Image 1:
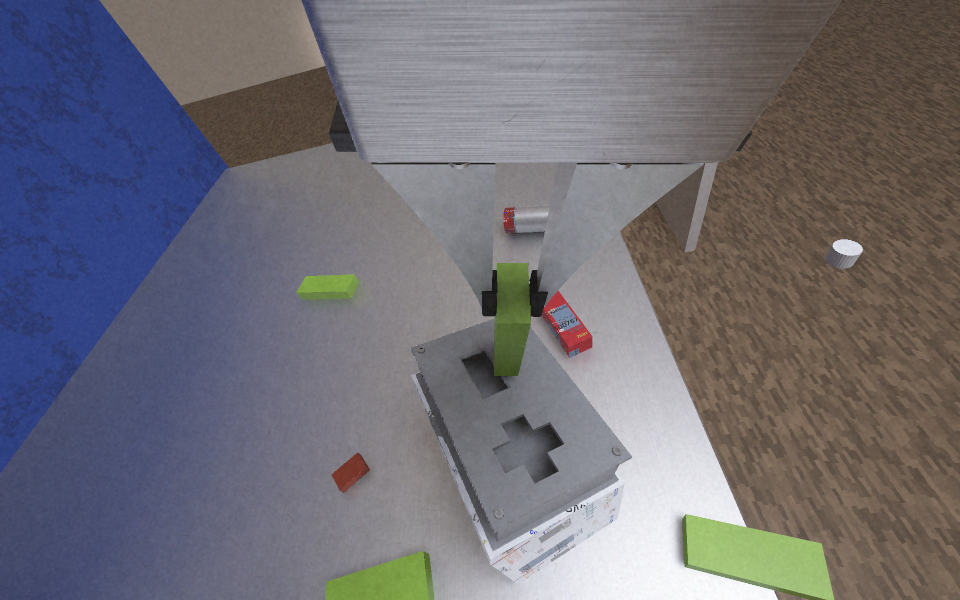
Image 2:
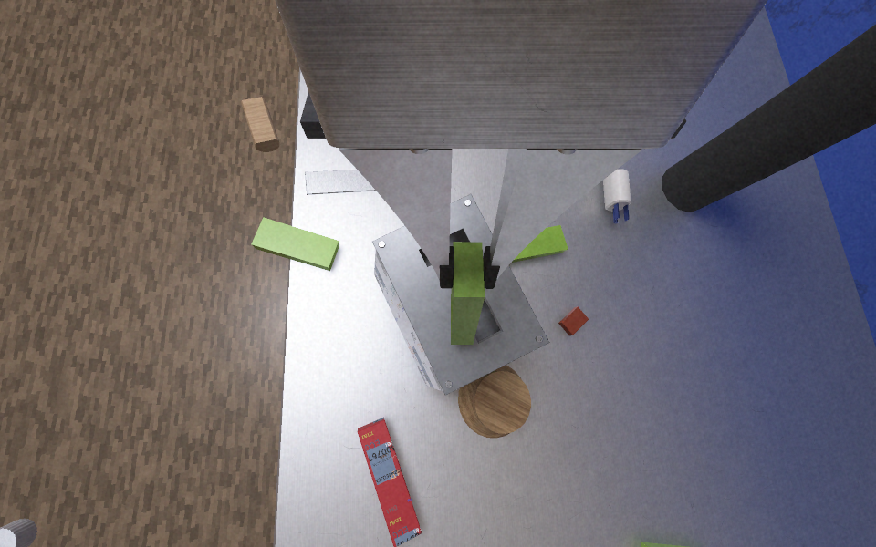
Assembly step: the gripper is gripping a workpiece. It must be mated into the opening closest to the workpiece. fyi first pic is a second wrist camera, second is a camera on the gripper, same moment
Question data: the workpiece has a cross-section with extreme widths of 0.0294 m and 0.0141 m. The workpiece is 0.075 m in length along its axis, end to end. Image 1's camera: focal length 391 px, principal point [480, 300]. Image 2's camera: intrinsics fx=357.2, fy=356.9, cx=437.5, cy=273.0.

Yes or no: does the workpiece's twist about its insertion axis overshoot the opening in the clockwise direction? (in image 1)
Yes
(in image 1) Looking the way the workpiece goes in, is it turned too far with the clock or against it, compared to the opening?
With it
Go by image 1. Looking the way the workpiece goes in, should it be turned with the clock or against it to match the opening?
Against it
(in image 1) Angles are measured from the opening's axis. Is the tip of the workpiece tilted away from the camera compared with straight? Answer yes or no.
yes
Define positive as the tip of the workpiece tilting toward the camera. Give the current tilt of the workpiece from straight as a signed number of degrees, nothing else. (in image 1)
-19.4
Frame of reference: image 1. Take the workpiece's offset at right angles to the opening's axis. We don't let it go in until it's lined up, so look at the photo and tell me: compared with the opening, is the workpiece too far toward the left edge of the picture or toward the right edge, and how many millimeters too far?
Toward the right edge, 12.7 mm
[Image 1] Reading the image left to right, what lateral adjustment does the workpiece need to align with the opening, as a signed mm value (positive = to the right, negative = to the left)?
-12.7 mm
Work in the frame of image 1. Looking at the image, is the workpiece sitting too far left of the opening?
No
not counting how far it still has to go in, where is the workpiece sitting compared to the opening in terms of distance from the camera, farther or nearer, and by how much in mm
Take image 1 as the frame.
farther, 5.9 mm
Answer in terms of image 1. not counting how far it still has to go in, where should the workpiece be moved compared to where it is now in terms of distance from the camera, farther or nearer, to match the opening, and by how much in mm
nearer, 5.9 mm
